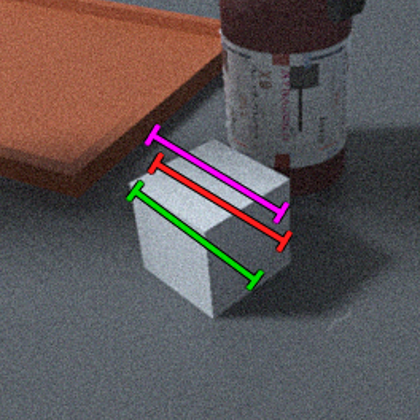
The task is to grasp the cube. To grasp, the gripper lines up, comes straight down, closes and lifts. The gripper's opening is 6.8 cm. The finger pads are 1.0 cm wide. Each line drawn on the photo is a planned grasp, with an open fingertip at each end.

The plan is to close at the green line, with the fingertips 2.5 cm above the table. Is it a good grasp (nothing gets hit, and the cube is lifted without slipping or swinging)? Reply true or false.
true
